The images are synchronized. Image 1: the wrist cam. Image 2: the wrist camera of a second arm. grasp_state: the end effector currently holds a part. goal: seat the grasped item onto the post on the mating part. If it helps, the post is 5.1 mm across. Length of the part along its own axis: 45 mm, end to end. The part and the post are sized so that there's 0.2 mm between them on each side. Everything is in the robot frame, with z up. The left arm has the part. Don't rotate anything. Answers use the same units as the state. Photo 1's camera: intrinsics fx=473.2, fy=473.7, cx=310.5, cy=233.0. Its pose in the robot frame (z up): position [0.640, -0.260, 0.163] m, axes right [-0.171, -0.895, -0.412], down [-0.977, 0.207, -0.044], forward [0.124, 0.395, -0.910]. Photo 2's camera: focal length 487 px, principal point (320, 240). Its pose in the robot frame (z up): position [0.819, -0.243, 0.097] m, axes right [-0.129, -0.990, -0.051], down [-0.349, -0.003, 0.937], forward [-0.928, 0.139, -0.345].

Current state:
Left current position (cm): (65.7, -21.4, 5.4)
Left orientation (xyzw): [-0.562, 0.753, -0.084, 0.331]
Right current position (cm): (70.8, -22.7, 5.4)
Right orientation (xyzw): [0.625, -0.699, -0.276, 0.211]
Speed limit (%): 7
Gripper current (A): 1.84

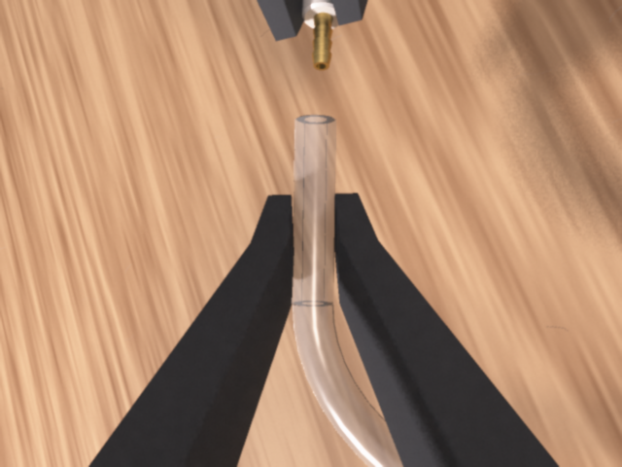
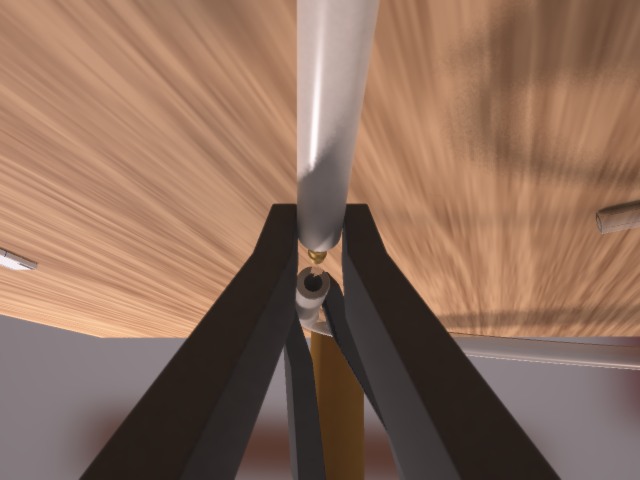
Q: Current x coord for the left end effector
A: 65.7

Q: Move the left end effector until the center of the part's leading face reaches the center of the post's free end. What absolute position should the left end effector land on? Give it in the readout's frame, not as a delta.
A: (67.1, -21.7, 5.1)

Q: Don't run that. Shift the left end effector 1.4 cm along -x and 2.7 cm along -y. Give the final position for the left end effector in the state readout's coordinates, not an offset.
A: (64.3, -24.1, 5.4)
